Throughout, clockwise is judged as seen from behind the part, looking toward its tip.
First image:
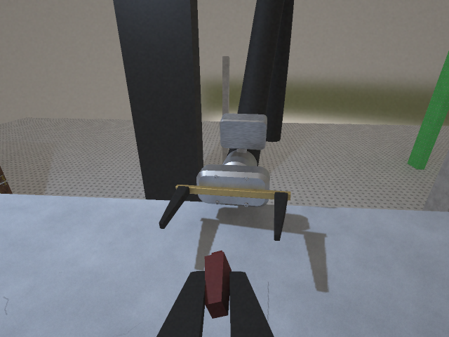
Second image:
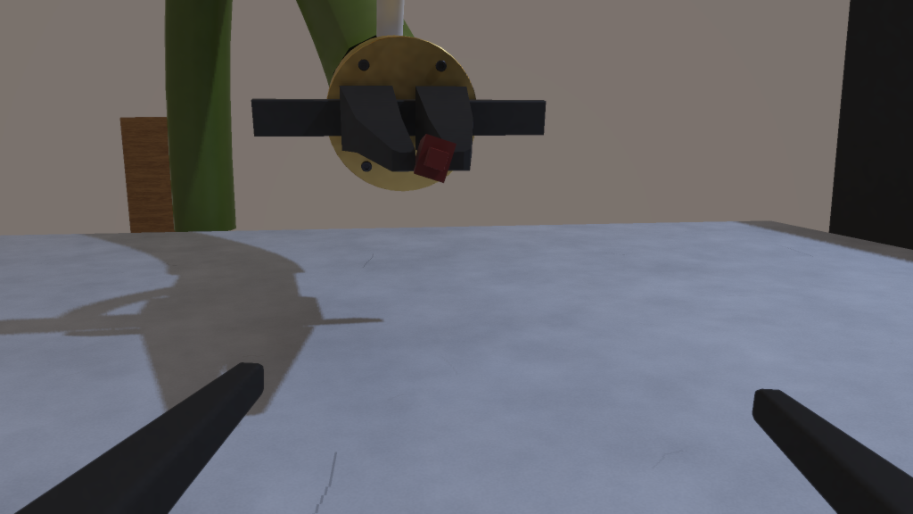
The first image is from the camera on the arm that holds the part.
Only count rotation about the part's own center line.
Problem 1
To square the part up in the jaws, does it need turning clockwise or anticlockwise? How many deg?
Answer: Clockwise, 18°
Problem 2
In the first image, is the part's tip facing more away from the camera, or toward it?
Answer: Away
